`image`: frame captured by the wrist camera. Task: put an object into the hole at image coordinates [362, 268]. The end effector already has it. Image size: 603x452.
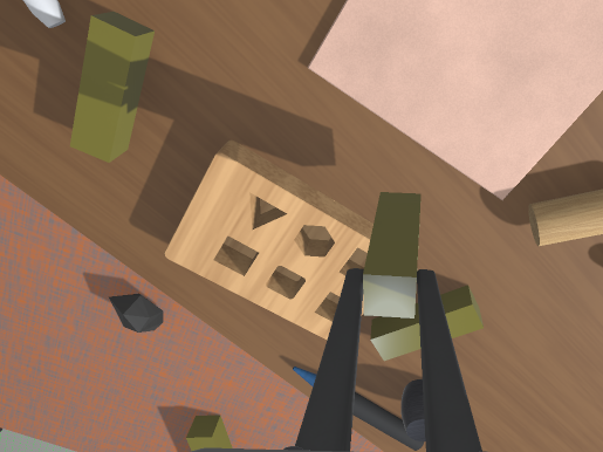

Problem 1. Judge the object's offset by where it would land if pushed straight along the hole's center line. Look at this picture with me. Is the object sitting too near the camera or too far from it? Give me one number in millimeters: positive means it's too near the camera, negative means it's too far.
+41.8 mm
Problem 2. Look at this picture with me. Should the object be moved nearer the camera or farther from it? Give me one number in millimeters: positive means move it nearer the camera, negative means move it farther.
-41.8 mm
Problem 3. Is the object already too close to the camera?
Yes
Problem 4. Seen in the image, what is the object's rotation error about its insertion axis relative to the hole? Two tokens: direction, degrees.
anticlockwise 33.5
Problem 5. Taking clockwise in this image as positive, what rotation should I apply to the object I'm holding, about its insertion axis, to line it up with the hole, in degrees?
+33.5°
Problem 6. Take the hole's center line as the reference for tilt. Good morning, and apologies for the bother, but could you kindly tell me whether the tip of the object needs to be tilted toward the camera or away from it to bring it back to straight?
Away
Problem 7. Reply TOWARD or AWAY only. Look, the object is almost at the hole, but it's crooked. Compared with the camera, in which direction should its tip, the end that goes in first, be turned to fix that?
AWAY
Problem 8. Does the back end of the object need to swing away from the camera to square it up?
No
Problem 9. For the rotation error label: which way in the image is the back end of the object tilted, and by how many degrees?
Left, 3.5°
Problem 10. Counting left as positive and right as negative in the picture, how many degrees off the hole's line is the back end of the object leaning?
3.5°
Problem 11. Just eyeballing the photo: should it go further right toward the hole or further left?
It should go further left.
